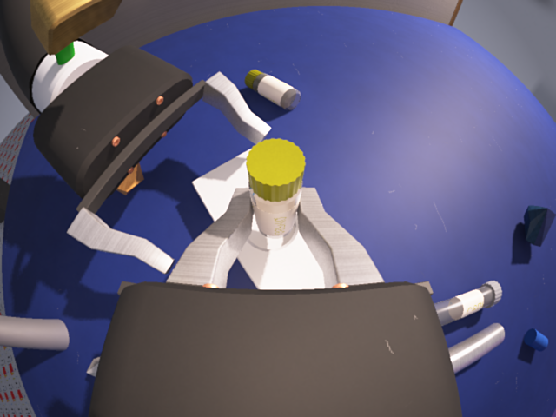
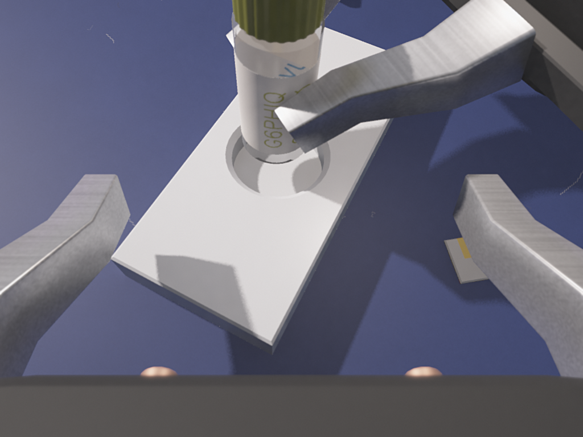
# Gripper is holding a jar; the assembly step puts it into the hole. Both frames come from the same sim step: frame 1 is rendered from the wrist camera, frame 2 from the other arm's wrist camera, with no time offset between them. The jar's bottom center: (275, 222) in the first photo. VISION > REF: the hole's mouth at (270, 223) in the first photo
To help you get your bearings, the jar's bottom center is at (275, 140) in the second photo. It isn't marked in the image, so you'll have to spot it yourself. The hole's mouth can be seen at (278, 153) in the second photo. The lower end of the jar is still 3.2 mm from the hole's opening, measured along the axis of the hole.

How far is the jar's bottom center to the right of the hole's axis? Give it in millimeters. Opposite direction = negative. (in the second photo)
-1.0
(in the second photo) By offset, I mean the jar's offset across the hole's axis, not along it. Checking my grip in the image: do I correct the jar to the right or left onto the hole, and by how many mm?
Right, 1.0 mm
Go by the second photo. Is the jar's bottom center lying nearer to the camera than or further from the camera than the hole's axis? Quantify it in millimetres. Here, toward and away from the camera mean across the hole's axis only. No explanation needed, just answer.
Further, 3.0 mm
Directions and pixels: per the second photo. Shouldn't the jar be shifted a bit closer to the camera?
Yes
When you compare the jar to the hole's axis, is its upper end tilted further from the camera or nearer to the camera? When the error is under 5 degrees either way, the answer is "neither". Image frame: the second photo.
neither
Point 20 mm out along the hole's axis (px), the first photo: (269, 209)
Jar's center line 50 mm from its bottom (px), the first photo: (275, 175)
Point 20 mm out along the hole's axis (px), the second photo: (279, 112)
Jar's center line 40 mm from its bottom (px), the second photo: (277, 40)
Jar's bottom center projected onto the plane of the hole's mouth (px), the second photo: (275, 146)
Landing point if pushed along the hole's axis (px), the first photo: (275, 224)
